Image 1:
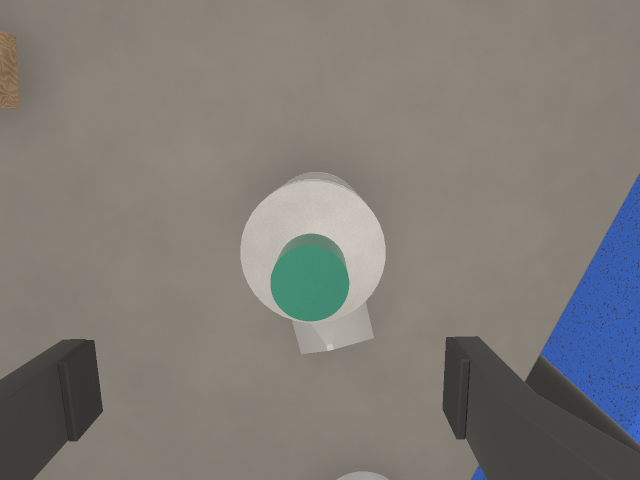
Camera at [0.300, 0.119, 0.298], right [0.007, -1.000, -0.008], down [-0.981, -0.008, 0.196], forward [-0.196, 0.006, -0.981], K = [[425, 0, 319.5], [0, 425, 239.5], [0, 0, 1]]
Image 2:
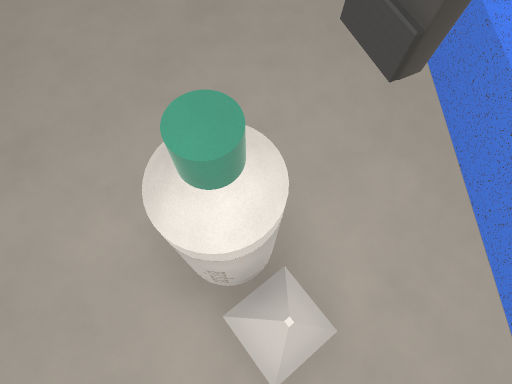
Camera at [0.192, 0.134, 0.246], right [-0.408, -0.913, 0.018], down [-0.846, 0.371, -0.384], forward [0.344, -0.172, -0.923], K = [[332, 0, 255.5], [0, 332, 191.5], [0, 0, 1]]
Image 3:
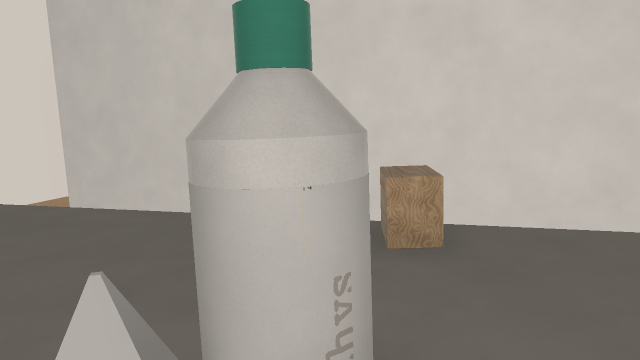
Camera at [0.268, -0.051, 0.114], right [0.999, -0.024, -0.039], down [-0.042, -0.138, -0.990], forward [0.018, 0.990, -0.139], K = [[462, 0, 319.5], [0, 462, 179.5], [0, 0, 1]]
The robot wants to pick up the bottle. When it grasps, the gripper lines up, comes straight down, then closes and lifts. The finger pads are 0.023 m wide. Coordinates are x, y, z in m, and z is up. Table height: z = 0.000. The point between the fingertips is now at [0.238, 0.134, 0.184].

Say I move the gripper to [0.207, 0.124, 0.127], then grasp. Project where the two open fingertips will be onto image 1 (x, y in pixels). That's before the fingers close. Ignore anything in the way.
[195, 373] and [423, 372]

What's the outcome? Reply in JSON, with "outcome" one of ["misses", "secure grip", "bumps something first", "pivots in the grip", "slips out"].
{"outcome": "misses"}

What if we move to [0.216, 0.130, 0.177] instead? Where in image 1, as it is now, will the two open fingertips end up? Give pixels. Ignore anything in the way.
[128, 428] and [442, 426]

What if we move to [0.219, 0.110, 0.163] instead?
[202, 395] and [490, 393]

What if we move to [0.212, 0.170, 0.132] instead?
[83, 366] and [318, 365]

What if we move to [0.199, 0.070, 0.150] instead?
[318, 423] and [578, 422]

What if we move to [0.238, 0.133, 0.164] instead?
[131, 345] and [427, 342]
